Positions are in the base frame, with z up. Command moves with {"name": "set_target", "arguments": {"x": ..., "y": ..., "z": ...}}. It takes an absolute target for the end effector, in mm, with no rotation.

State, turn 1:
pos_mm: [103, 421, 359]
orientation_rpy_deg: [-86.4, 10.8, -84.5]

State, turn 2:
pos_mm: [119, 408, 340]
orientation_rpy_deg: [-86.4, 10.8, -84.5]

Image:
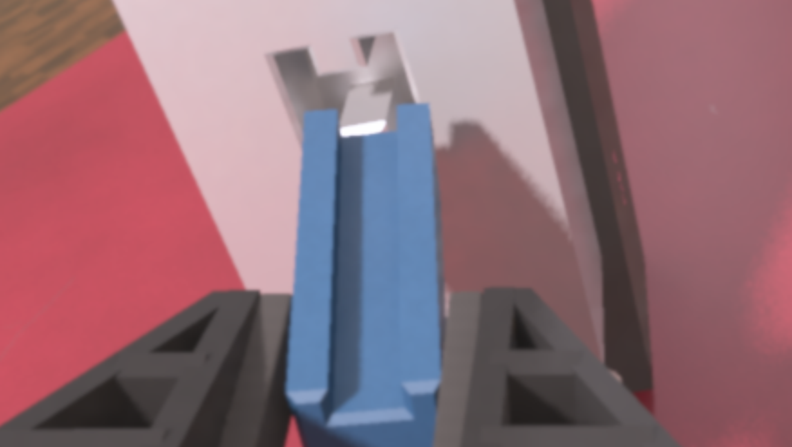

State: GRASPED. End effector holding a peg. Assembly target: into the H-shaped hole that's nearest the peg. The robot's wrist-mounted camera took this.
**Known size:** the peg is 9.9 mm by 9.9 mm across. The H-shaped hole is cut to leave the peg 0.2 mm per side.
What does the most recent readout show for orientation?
[-86.4, 10.8, -84.5]
